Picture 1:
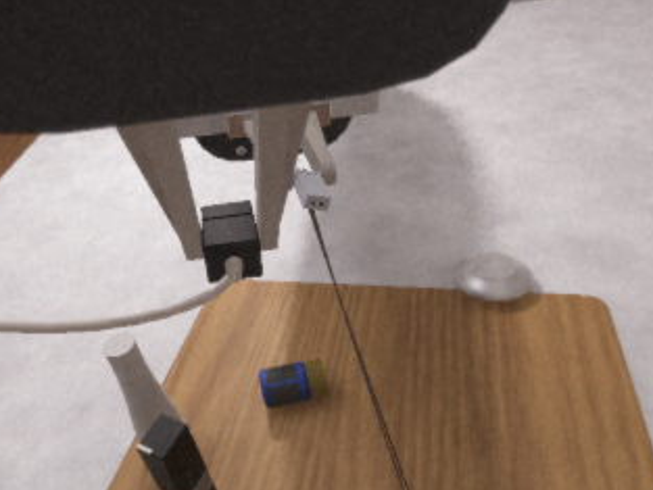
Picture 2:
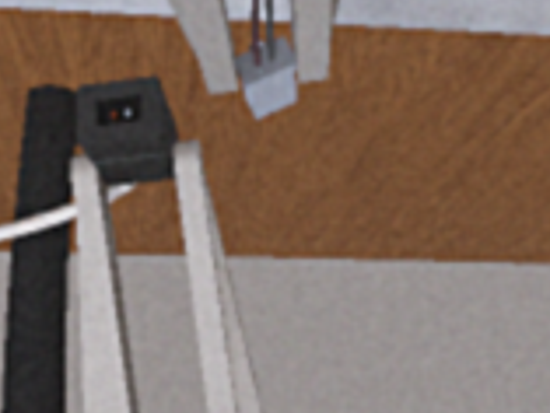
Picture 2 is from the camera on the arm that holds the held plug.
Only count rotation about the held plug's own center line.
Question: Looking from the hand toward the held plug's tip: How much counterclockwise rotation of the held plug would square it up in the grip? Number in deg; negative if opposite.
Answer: -17.8

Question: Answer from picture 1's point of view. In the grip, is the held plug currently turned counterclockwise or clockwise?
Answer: clockwise

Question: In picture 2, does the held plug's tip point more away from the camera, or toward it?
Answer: away

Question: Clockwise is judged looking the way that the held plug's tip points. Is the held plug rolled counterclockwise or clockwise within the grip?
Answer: counterclockwise

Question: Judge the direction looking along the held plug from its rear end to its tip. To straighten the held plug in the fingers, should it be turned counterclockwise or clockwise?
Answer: clockwise

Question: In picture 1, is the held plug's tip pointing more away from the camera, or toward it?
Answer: toward
